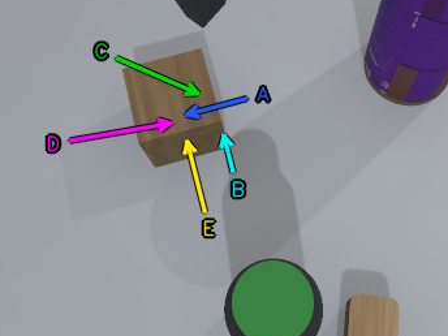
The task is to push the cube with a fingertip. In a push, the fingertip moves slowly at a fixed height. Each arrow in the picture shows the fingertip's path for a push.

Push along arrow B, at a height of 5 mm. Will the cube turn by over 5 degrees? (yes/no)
yes
